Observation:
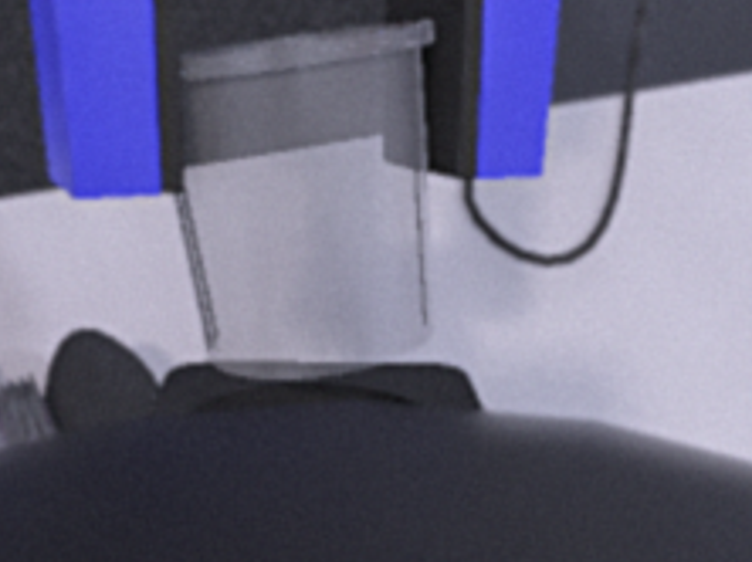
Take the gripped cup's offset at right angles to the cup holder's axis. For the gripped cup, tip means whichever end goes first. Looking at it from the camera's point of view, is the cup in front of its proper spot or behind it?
front
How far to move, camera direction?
4.6 mm away from the camera.
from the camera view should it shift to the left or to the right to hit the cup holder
to the left
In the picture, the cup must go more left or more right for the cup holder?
More left
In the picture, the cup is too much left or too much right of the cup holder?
Too much right
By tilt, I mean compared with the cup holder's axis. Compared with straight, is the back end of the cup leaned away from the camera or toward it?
Toward the camera
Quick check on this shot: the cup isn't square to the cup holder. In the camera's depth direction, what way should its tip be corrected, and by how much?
Toward the camera, 1.9°
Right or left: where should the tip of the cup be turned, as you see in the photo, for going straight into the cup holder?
left
